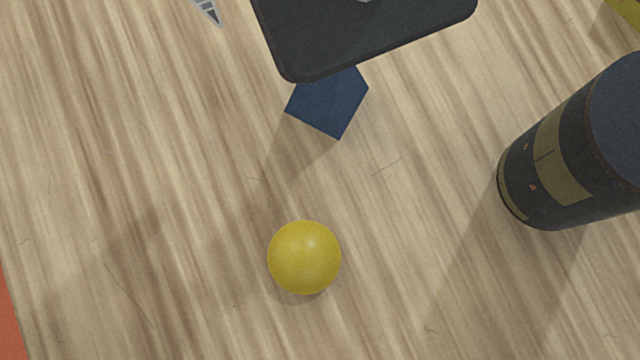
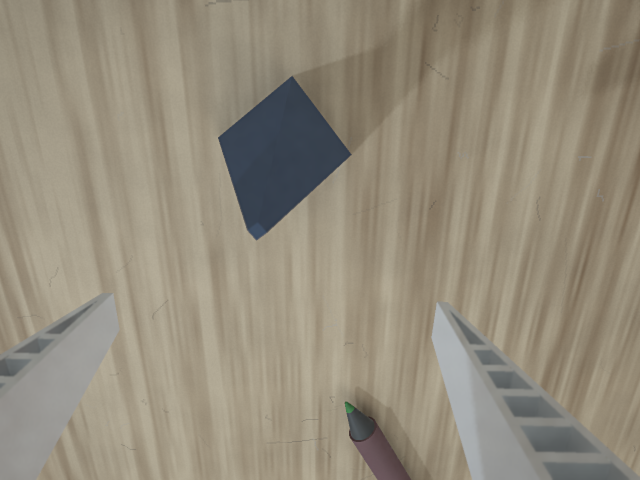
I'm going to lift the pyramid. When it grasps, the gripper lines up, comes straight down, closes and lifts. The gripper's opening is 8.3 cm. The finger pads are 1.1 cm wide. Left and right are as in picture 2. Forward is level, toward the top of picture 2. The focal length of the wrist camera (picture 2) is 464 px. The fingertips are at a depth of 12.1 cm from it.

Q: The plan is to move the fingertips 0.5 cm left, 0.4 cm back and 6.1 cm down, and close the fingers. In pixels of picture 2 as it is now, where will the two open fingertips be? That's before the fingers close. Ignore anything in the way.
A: (168, 232) and (384, 238)

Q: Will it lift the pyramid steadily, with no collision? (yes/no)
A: no

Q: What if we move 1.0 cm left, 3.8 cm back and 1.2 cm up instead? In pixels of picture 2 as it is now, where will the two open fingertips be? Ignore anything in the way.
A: (87, 457) and (394, 464)

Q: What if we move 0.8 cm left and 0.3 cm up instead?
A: (82, 317) and (407, 325)
